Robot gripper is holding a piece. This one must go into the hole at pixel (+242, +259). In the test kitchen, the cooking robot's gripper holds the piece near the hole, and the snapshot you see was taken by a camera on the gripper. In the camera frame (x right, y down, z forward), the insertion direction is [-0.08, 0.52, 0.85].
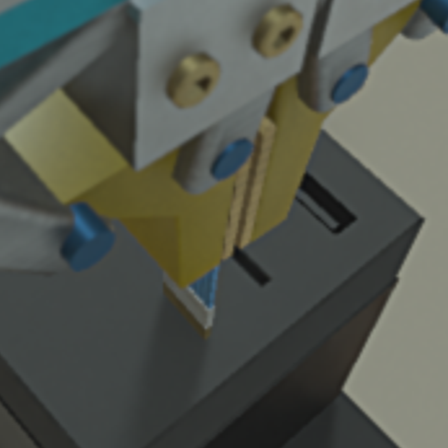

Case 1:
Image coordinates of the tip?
(186, 314)
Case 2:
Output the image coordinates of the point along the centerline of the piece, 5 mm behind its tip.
(187, 299)
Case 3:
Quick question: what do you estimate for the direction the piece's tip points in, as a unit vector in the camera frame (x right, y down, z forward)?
[-0.05, 0.49, 0.87]
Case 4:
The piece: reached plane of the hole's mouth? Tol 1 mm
Yes
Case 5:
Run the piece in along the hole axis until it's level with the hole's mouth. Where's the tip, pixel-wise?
(186, 315)
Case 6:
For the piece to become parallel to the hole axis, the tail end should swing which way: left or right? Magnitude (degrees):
Right, 1.3°
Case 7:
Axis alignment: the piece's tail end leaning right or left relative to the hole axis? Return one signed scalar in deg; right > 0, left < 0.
-1.3
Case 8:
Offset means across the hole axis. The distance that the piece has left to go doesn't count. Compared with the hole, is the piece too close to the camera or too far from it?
Too close
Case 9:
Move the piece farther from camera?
Yes
